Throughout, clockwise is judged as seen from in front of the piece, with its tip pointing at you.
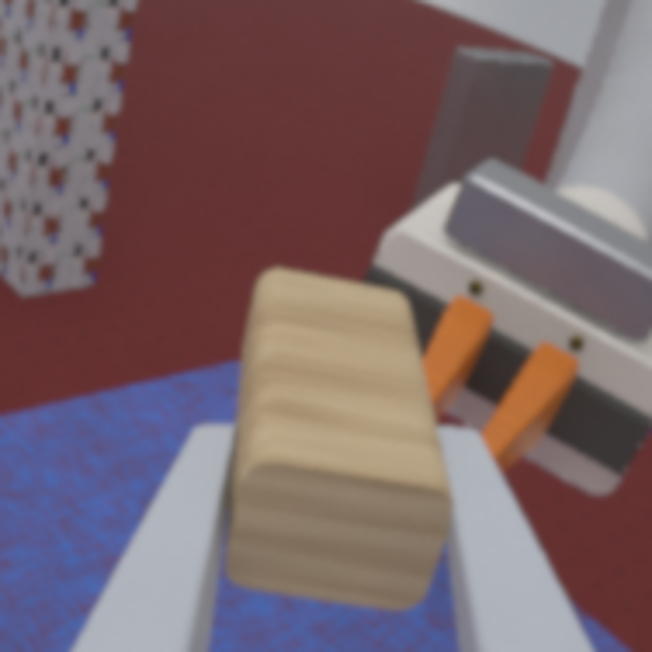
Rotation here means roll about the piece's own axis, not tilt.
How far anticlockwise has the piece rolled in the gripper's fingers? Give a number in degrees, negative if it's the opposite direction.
+12
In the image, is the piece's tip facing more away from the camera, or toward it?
Away
